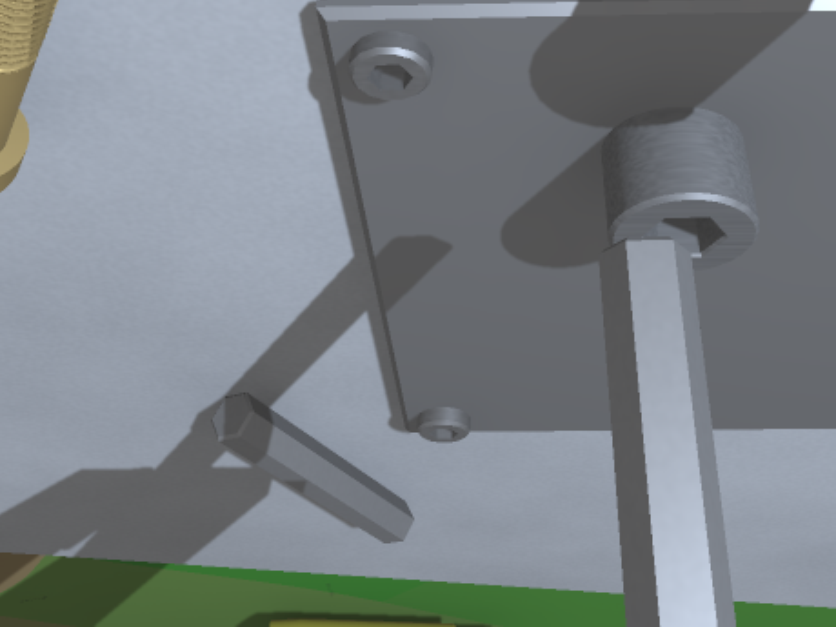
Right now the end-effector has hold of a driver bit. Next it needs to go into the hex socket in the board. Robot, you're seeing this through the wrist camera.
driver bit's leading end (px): [644, 248]
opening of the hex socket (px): [684, 238]
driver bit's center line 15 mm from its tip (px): [666, 475]
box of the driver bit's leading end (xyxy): [600, 234, 688, 261]
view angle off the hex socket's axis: 60 degrees
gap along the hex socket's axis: 7.8 mm
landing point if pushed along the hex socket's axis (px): [634, 157]
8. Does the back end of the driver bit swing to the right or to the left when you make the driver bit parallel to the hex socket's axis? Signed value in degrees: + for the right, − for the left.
+1
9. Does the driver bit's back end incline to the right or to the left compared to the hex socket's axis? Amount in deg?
1 degree left
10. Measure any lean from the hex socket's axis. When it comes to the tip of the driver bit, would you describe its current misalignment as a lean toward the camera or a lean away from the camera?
Toward
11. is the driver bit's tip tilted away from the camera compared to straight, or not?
no
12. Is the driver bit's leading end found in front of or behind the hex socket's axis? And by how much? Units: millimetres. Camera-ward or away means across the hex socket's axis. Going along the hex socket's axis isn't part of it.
12.7 mm in front
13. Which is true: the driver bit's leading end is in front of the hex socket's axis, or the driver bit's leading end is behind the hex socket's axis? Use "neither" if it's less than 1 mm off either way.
in front
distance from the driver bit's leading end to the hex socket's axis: 13.0 mm
